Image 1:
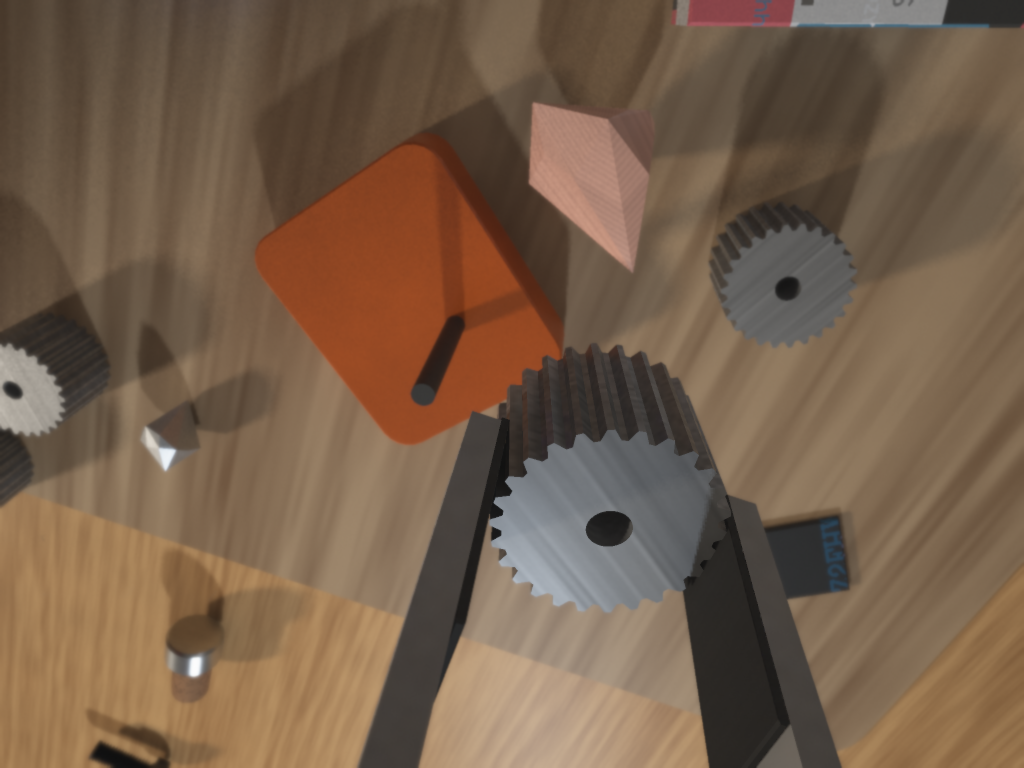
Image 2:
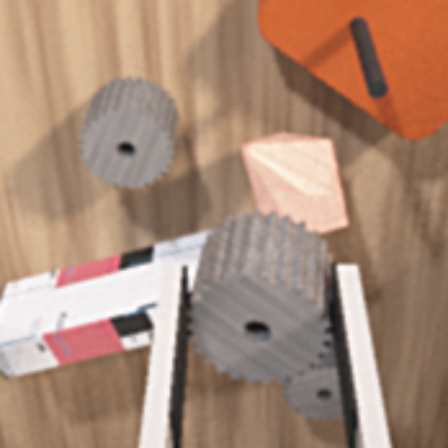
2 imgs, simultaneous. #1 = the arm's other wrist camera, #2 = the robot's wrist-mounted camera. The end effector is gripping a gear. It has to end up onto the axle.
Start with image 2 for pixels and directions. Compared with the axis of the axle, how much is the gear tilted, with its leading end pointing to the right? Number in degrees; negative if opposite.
+6

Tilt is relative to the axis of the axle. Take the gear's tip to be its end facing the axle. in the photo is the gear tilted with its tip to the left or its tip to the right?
right

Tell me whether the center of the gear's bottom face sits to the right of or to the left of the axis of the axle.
left

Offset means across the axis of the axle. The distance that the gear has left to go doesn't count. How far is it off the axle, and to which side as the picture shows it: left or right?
30.8 mm to the left

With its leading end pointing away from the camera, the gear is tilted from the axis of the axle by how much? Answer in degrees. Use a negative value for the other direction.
+3

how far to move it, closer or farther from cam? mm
closer, 19.1 mm

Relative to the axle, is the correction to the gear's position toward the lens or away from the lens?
Toward the lens
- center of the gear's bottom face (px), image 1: (593, 431)
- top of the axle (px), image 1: (422, 395)
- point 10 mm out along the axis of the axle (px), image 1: (411, 419)
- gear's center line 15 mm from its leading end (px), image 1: (604, 498)
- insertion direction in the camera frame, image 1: [0.11, -0.45, 0.89]
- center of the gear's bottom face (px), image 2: (266, 263)
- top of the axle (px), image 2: (377, 89)
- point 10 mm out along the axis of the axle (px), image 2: (384, 111)
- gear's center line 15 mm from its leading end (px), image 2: (259, 311)
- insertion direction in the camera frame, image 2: [0.04, -0.50, 0.87]
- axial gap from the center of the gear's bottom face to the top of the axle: 34.1 mm
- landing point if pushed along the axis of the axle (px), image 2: (262, 172)
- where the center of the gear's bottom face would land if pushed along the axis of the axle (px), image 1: (594, 338)
